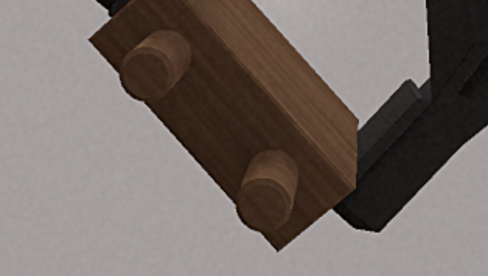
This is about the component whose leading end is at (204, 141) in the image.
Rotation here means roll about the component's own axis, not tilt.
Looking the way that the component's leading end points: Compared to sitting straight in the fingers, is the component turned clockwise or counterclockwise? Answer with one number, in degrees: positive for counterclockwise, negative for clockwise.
+6.3

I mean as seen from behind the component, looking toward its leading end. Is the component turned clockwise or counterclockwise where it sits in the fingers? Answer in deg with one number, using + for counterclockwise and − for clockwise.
+6.3

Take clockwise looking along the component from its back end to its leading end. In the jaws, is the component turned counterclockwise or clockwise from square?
Counterclockwise

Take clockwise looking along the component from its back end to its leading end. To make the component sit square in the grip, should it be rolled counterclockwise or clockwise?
Clockwise
